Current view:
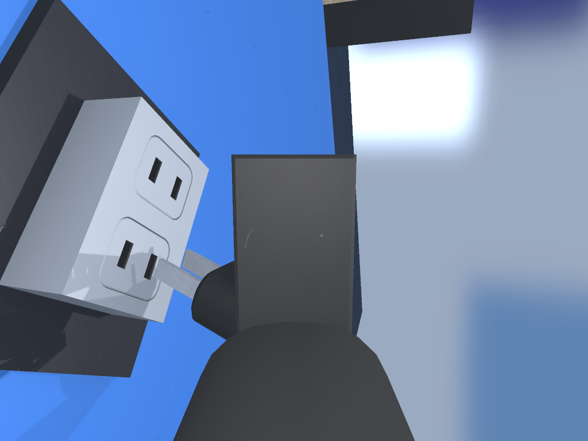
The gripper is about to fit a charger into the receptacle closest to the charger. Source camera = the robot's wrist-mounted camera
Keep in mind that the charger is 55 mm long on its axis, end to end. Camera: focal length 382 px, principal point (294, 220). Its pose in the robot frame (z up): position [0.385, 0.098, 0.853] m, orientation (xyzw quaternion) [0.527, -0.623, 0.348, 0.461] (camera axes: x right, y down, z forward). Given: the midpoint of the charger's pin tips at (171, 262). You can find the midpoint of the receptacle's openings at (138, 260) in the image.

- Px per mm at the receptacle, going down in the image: 3.2

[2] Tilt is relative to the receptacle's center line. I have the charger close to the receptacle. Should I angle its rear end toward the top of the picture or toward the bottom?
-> Top
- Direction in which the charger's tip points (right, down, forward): [-0.87, -0.40, 0.29]

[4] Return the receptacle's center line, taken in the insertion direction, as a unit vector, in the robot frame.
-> [0.00, 0.00, -1.00]

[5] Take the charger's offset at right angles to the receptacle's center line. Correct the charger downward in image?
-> Yes

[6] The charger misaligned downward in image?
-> No
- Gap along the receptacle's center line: 10 mm
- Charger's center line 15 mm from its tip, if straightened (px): (212, 266)

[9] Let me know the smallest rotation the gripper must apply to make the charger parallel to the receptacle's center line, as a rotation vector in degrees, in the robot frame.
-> [3, 20, 0]

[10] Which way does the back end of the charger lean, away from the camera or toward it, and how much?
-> Away from the camera, 4 degrees.

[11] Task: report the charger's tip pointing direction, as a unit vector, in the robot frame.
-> [0.34, -0.06, -0.94]

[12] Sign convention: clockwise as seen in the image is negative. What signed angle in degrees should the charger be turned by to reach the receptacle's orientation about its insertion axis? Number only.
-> -33

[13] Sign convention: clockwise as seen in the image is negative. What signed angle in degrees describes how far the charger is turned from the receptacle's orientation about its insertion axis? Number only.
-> 33

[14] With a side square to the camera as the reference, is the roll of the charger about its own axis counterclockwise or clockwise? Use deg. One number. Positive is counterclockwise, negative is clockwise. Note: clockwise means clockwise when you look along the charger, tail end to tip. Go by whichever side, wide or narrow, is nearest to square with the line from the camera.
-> 32
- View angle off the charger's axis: 60°
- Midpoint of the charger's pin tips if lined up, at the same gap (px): (165, 263)
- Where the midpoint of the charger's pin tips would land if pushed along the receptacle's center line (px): (145, 259)

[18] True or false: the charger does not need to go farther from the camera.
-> True

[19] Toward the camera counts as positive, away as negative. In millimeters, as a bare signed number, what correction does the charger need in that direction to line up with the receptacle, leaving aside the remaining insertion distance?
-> 3
